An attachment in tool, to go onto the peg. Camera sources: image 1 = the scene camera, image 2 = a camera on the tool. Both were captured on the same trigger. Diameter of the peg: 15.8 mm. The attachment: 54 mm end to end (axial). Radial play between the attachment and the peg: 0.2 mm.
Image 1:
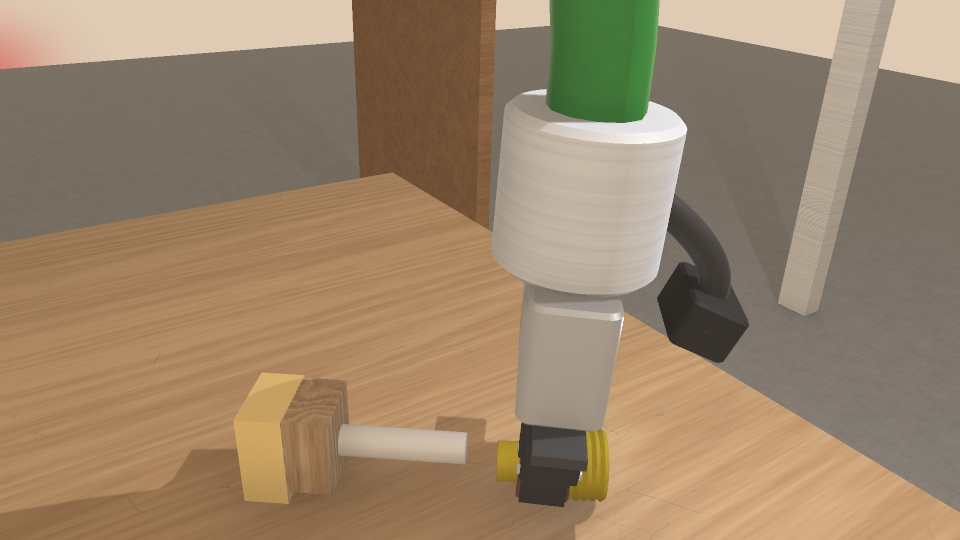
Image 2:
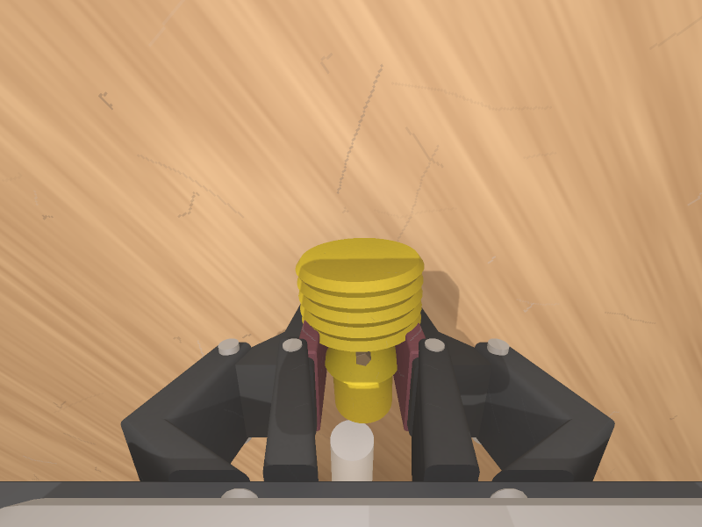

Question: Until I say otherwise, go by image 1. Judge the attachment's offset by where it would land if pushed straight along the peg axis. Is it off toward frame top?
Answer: No
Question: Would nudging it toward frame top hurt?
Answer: No
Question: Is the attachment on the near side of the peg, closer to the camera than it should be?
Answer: Yes
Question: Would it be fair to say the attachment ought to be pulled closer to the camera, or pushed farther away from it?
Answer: pushed
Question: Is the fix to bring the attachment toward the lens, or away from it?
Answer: Away from the lens, 1.1 mm.
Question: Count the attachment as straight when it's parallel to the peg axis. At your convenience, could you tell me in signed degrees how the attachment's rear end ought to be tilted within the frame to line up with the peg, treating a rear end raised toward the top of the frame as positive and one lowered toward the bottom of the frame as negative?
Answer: -2°
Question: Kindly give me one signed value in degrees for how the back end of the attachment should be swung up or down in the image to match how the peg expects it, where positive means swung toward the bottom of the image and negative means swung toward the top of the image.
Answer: +2°
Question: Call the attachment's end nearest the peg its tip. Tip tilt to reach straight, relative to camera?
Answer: 2° away from the camera.
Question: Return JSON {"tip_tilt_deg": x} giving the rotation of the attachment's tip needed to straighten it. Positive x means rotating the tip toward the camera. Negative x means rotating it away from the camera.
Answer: {"tip_tilt_deg": -2}
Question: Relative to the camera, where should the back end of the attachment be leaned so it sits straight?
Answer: Toward the camera
